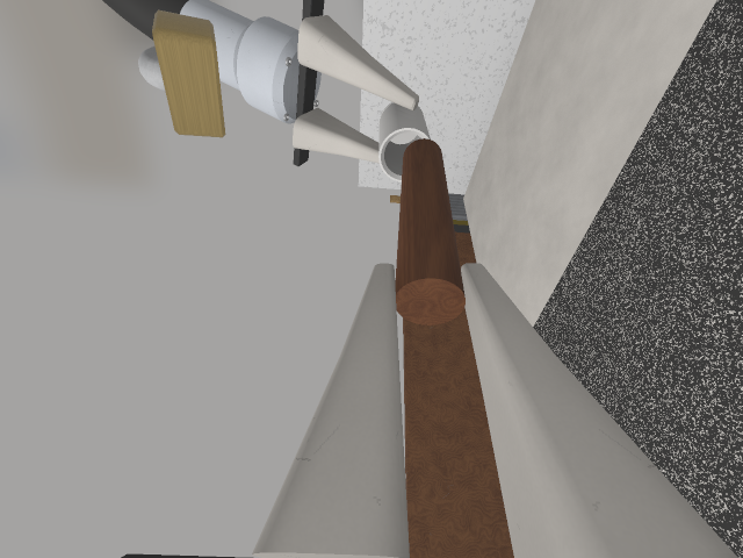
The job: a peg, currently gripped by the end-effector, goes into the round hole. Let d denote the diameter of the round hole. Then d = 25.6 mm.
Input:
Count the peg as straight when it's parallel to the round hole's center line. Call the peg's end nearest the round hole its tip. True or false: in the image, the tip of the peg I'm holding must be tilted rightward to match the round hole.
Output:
False
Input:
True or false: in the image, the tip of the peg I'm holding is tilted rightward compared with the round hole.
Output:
True
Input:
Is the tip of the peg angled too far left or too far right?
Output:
Too far right
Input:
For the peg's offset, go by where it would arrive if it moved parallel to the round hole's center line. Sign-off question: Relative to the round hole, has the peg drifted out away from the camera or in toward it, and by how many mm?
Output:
Out away from the camera, 3.1 mm
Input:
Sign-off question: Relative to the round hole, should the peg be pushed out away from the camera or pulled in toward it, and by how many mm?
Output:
In toward the camera, 3.1 mm
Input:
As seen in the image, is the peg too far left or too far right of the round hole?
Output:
Too far right
